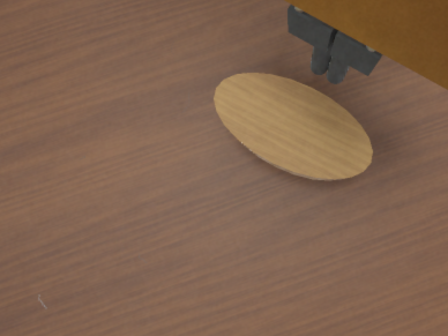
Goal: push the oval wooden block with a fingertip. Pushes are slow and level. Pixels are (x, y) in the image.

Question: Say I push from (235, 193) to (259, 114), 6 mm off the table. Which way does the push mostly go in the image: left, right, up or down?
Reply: up

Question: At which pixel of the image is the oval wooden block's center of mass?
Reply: (292, 129)

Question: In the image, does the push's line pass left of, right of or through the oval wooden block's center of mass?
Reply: Left of it

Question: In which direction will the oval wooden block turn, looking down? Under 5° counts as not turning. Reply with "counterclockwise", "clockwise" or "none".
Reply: clockwise
